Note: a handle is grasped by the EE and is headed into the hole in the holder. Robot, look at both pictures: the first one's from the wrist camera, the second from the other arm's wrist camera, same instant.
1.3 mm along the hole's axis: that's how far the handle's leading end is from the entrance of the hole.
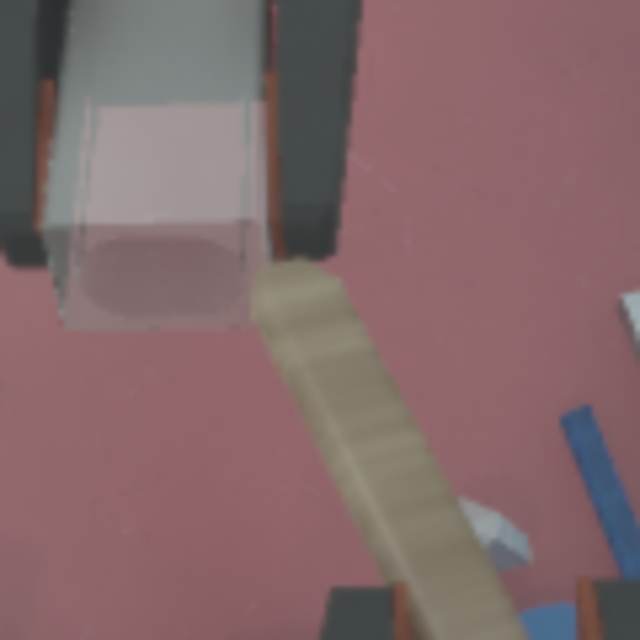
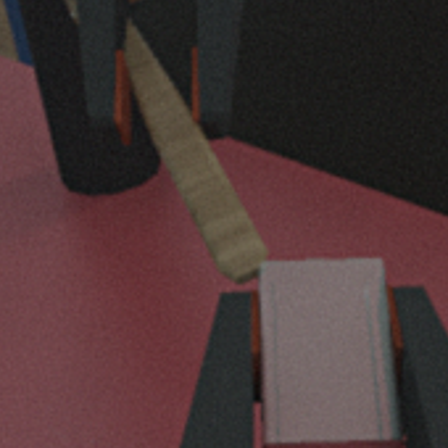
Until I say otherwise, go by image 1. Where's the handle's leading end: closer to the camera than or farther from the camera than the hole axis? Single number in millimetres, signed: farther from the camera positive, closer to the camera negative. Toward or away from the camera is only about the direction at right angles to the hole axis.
-3.3
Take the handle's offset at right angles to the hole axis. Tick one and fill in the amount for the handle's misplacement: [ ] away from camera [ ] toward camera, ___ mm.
Toward camera, 3.3 mm
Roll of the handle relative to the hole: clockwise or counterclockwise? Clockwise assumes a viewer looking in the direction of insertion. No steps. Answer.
clockwise
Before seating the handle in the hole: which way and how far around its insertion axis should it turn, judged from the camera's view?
counterclockwise 9°
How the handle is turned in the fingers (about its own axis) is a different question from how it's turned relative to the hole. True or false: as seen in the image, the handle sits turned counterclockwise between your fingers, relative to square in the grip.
False
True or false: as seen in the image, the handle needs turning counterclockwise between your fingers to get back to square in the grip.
True
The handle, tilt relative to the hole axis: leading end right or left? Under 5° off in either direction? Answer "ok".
left
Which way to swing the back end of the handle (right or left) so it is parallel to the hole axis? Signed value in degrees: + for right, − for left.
-22
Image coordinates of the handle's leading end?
(282, 271)
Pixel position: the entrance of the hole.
(160, 277)
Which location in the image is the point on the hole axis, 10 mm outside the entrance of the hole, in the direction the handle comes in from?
(155, 349)
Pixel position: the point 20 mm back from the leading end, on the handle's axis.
(355, 413)
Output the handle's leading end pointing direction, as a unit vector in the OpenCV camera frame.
[-0.38, -0.75, 0.55]
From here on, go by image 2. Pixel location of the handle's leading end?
(251, 275)
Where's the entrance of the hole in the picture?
(319, 284)
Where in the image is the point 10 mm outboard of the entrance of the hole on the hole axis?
(316, 242)
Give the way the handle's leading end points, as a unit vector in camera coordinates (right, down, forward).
[0.39, 0.70, -0.59]
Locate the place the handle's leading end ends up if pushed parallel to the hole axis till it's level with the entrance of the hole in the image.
(251, 281)
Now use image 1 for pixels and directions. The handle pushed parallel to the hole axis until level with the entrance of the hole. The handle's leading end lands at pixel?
(282, 261)
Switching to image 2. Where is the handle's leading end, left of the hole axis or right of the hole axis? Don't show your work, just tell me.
left
